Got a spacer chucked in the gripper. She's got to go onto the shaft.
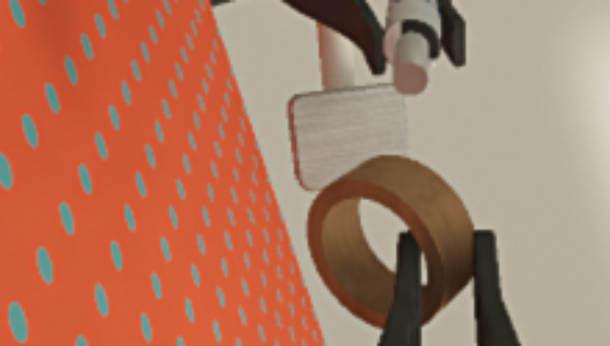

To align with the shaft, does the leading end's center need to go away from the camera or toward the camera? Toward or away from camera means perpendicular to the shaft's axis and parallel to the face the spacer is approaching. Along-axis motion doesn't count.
Away
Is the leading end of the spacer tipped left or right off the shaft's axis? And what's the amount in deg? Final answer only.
32° right
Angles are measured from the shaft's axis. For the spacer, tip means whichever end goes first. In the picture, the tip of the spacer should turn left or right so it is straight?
left
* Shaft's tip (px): [410, 79]
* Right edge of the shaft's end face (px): [428, 80]
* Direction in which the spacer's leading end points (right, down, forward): [0.55, -0.33, 0.77]
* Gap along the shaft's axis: 63.5 mm
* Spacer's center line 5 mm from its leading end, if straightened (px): [408, 245]
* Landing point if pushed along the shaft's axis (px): [415, 75]
